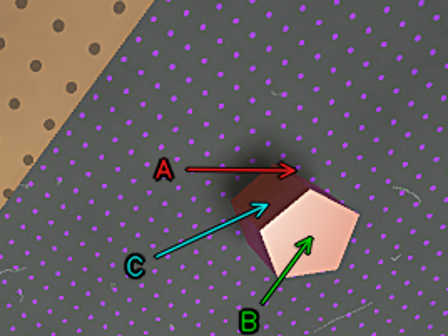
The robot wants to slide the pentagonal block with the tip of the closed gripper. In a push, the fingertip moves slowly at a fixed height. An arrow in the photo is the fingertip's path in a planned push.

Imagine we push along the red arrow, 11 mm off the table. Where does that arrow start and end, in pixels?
From (187, 169) to (293, 170)

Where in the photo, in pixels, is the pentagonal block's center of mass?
(290, 220)

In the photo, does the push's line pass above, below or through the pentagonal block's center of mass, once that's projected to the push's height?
Above it

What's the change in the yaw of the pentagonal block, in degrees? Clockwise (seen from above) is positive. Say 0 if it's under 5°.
43
